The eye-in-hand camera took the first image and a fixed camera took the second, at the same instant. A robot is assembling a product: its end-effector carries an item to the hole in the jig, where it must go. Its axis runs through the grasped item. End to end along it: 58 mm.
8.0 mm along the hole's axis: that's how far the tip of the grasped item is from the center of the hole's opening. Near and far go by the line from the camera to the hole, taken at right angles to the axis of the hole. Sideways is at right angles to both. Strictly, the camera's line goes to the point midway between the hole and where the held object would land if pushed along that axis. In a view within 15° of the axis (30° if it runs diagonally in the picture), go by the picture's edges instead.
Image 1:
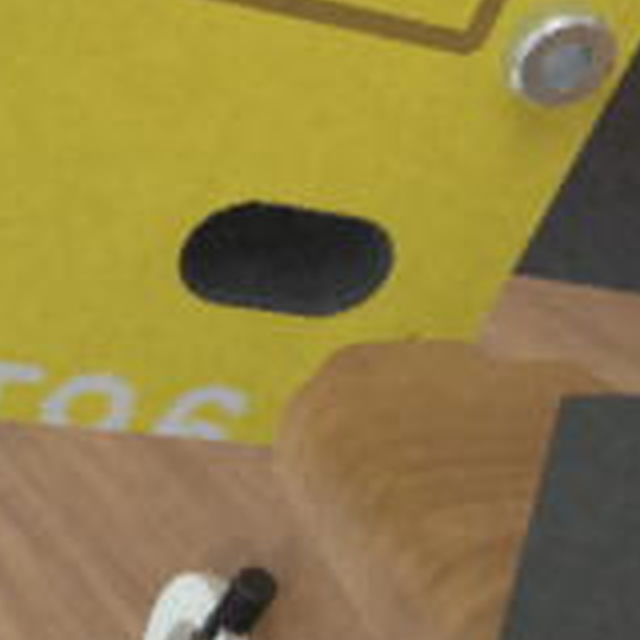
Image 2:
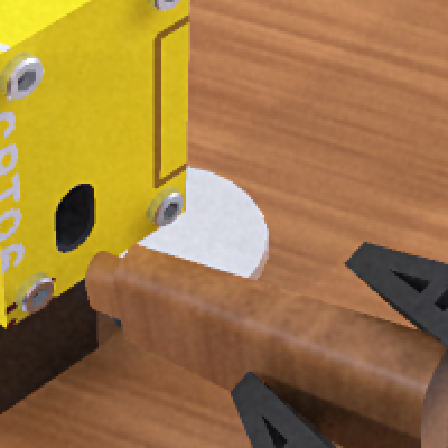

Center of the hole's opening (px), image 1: [288, 260]
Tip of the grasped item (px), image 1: [398, 386]
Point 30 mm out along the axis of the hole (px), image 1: [445, 614]
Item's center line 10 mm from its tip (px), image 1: [467, 453]
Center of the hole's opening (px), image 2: [75, 218]
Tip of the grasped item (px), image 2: [97, 279]
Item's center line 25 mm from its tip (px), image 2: [237, 335]
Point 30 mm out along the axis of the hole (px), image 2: [204, 324]
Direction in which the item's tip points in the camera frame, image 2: [-0.84, -0.35, 0.41]
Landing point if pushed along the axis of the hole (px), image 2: [64, 251]
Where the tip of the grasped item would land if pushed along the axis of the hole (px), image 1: [359, 303]

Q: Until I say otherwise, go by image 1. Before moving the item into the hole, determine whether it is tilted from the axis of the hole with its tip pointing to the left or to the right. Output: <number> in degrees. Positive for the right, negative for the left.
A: -11.3

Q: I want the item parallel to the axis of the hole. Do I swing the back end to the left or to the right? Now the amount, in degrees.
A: 11.3° left

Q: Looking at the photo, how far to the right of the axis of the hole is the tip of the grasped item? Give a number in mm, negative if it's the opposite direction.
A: 2.9

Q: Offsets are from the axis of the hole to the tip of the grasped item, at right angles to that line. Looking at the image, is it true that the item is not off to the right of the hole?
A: No

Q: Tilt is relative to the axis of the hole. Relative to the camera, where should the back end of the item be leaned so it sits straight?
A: Away from the camera

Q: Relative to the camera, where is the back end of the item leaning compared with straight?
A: Toward the camera

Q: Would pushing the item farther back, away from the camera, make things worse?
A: Yes

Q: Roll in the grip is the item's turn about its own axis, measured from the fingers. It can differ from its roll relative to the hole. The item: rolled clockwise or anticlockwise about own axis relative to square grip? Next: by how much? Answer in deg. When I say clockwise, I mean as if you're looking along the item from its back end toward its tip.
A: 23.2° clockwise

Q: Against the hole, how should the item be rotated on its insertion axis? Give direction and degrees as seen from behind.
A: Clockwise 10.3°

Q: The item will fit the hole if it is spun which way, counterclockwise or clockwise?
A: clockwise
